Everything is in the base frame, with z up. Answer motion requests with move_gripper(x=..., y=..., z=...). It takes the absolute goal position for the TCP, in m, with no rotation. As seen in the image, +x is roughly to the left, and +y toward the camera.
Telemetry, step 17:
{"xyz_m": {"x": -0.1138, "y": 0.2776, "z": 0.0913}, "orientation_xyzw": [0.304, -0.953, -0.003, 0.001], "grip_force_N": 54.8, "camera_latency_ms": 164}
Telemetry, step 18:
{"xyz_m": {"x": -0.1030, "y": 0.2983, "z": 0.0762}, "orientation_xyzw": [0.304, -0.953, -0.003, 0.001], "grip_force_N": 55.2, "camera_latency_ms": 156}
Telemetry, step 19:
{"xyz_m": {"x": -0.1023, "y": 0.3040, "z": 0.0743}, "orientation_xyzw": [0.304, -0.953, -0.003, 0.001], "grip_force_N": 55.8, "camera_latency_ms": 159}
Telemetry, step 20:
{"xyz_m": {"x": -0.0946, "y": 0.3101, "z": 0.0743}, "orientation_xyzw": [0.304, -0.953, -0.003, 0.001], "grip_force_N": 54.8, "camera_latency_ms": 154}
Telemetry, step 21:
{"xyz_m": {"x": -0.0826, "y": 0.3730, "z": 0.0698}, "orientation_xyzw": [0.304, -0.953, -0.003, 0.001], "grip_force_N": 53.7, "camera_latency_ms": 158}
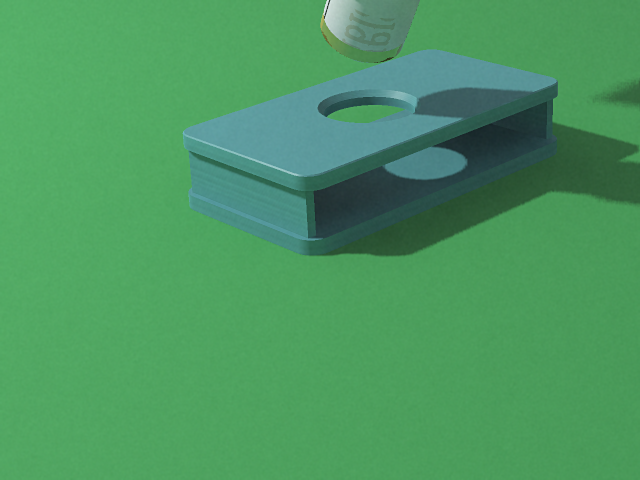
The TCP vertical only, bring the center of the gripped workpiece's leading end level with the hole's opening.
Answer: move_gripper(x=-0.0826, y=0.3730, z=0.0485)
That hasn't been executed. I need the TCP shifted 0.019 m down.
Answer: move_gripper(x=-0.0826, y=0.3730, z=0.0508)
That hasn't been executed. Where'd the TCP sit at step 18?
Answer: {"x": -0.1030, "y": 0.2983, "z": 0.0762}
